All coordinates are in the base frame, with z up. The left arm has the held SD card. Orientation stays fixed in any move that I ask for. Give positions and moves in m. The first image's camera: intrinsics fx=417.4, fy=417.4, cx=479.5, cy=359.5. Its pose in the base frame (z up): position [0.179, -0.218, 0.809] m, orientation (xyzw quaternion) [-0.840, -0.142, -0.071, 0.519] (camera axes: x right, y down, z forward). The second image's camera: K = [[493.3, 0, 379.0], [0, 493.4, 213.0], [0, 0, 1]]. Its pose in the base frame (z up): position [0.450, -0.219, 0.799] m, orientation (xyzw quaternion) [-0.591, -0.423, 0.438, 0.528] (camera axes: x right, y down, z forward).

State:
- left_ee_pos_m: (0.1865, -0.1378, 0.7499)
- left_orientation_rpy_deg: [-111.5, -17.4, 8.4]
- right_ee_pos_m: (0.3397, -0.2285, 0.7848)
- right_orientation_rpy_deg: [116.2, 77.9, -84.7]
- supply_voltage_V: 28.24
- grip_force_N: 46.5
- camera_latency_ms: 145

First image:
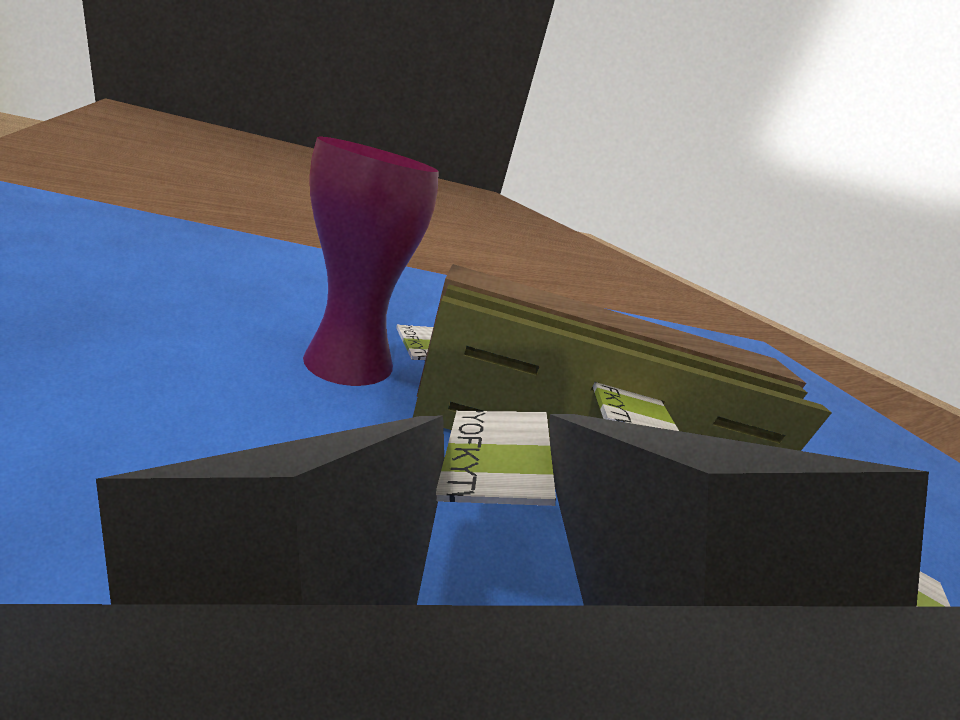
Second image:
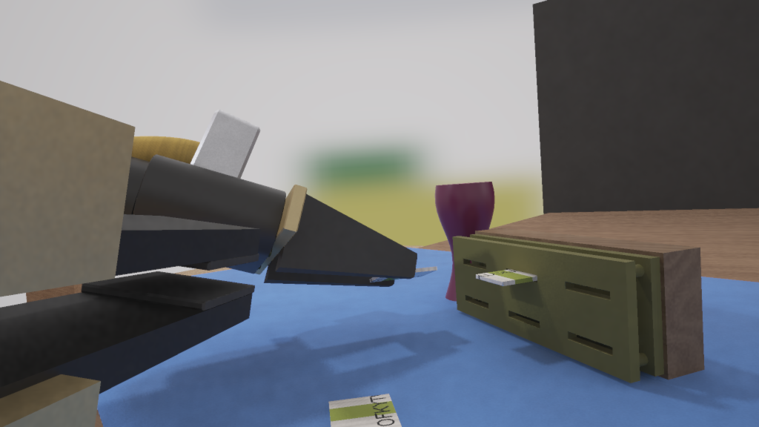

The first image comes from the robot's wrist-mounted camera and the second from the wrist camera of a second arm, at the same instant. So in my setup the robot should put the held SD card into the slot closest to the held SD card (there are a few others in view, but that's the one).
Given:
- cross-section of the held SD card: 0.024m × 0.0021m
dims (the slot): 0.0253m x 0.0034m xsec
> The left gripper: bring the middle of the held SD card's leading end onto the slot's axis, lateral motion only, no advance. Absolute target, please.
(0.1858, -0.1379, 0.7505)
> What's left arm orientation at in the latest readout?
[-111.5, -17.4, 8.4]
